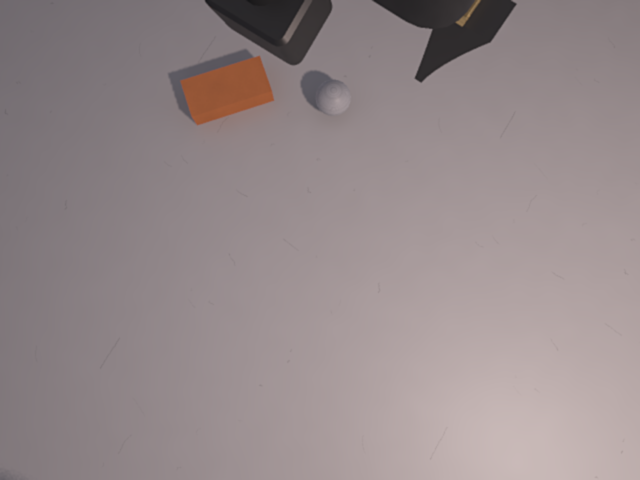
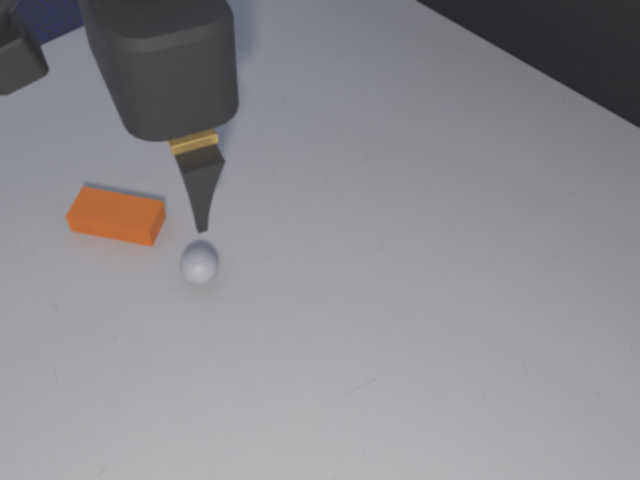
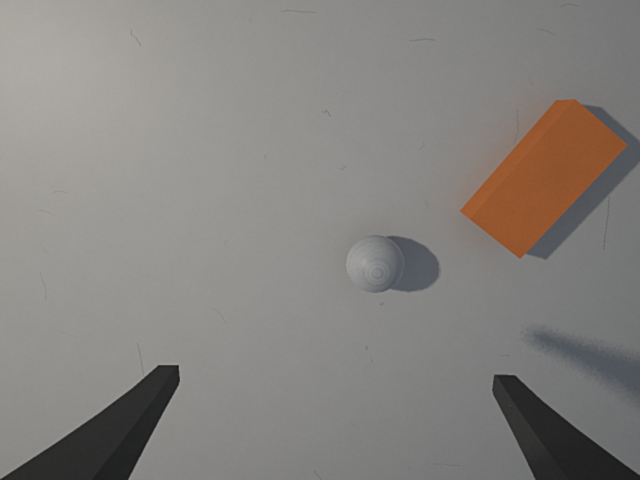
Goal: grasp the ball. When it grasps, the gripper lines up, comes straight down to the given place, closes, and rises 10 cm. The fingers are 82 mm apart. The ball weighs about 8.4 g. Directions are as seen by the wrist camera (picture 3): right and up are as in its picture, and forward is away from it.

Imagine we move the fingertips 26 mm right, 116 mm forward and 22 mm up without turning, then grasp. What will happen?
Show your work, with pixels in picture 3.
Open fingertips: [298, 265] and [456, 268]
Their height above the table: 17 mm
Way in: clear.
The fingers overlap it by 13 mm from their tips.
Width at the pads: 29 mm
Once gripped, the pads press on it about 10° from head-on.
Weight: about 8.4 g
Center of mass: [375, 263], 1 mm horizontally from the middle of where it's gripped
The pads can hold that.
Answer: It's held firmly, and lifts cleanly.

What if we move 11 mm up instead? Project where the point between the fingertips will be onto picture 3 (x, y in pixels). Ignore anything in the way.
[334, 337]

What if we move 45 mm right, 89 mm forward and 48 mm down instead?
[427, 422]

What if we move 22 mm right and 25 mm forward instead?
[401, 353]

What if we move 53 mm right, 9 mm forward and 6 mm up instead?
[522, 345]
